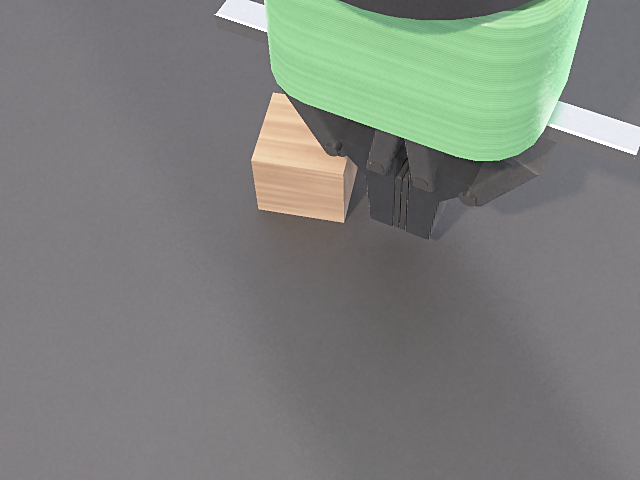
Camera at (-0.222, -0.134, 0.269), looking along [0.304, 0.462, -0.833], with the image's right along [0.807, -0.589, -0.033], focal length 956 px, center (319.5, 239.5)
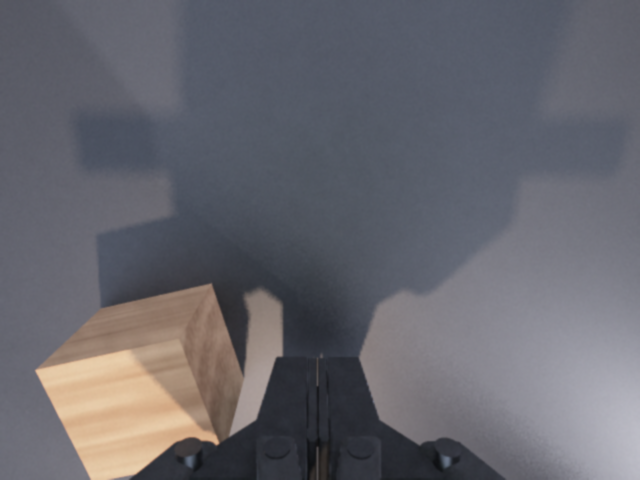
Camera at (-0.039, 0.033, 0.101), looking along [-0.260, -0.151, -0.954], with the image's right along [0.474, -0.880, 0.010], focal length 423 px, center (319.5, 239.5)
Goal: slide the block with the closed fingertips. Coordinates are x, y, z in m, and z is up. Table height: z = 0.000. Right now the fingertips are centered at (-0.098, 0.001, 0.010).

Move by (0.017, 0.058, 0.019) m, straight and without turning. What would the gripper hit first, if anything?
The block

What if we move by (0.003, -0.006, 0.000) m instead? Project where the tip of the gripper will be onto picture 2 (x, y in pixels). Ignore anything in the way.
(343, 381)
